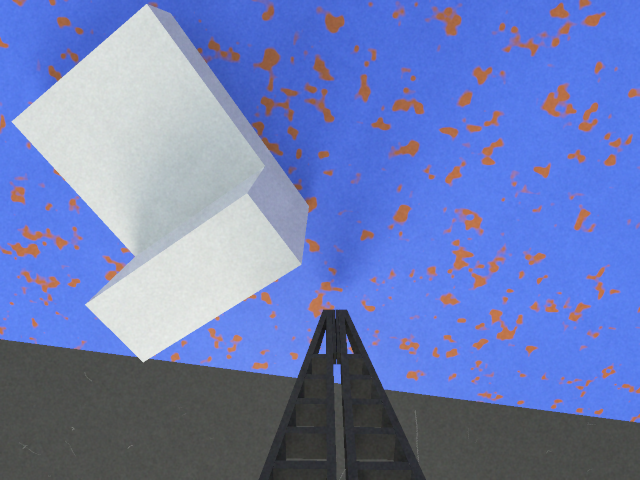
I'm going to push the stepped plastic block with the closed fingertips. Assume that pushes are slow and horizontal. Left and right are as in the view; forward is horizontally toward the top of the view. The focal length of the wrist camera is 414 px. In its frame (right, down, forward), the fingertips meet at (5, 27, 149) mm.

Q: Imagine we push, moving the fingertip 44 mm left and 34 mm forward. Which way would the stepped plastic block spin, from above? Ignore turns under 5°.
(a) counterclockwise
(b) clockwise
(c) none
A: b

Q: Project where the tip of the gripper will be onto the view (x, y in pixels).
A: (202, 223)

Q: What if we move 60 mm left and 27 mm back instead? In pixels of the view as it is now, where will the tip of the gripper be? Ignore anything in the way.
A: (178, 374)

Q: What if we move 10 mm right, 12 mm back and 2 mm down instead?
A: (360, 340)

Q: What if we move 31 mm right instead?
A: (422, 315)
